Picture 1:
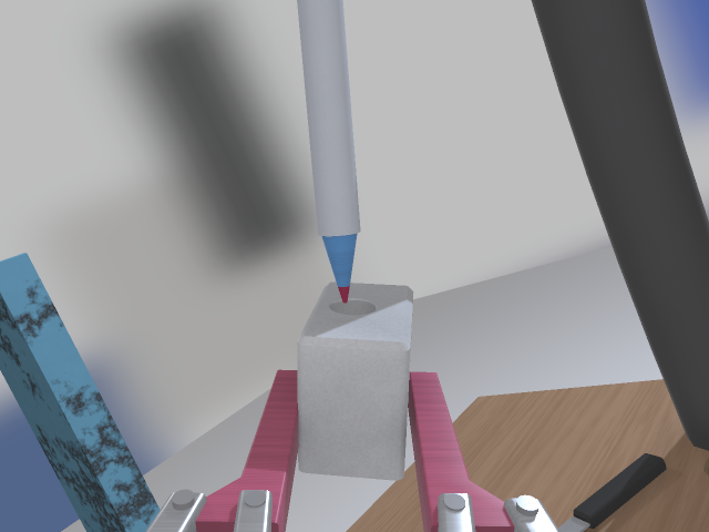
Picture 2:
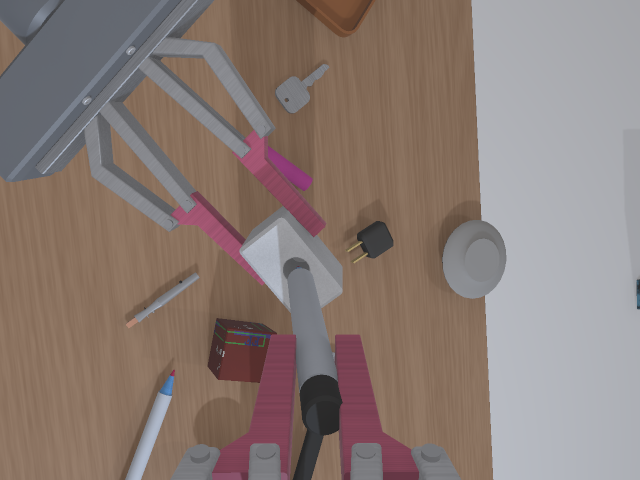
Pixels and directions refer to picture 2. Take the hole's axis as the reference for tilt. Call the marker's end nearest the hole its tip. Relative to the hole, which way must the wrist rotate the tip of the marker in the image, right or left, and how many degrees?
Right, 7 degrees
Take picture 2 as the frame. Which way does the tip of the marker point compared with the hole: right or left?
Left
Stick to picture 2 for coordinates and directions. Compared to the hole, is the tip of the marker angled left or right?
Left.
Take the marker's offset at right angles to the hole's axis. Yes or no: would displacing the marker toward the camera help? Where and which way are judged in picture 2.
No
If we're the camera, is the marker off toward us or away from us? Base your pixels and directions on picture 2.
toward us
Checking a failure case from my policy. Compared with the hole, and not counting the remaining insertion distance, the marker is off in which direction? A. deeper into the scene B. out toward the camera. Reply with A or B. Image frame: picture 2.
B
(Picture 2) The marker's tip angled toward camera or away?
away
